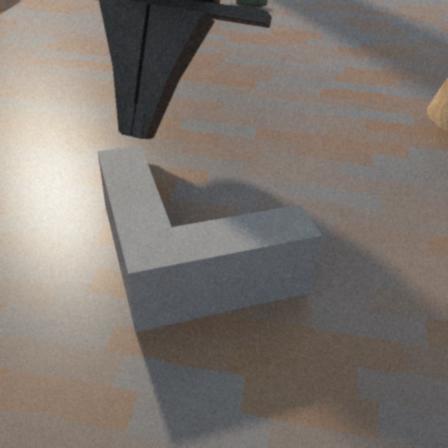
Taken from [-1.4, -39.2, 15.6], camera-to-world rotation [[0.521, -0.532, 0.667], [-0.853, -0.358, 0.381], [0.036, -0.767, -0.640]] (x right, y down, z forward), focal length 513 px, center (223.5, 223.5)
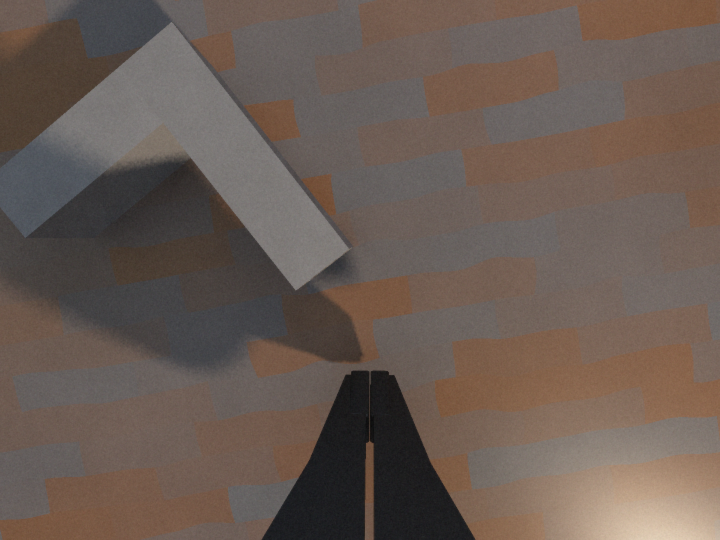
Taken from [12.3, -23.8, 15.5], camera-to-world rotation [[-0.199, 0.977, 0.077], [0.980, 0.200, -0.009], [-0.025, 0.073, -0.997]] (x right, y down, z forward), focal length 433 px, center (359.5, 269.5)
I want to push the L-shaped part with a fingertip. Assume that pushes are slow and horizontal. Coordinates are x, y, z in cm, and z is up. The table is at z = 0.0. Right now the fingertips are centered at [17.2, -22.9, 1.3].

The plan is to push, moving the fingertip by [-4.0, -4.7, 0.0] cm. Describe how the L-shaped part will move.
It slides along with almost no turn.

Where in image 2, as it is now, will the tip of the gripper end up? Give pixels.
[255, 239]
